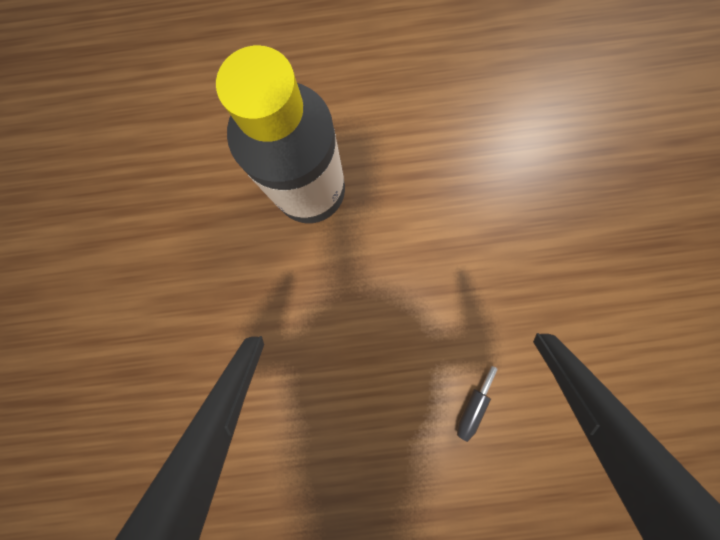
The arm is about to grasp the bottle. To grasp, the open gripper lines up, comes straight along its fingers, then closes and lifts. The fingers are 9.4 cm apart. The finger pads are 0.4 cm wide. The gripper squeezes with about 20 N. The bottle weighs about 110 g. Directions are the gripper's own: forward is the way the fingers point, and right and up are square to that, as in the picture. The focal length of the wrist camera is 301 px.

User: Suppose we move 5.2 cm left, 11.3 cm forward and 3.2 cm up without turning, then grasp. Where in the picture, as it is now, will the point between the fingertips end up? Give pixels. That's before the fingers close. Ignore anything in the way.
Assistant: (297, 163)

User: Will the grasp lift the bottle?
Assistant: Yes
